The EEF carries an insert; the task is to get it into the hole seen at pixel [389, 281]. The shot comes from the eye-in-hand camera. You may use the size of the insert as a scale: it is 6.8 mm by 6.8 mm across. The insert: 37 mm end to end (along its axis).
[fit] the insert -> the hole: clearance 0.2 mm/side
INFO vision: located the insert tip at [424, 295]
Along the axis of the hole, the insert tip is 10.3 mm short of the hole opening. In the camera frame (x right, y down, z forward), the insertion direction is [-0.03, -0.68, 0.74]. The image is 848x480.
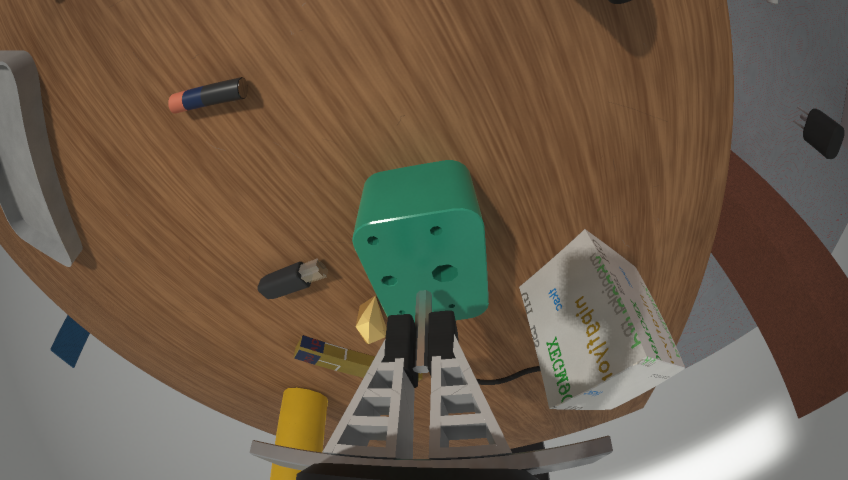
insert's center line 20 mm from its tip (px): [423, 332]
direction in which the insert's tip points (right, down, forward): [0.03, -0.66, 0.75]
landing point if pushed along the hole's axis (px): [423, 277]
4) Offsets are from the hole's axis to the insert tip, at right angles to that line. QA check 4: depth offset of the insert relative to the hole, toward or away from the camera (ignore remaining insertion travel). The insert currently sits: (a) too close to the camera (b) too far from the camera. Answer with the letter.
a
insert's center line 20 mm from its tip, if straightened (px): [425, 332]
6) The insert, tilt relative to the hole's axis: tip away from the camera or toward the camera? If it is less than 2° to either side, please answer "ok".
ok
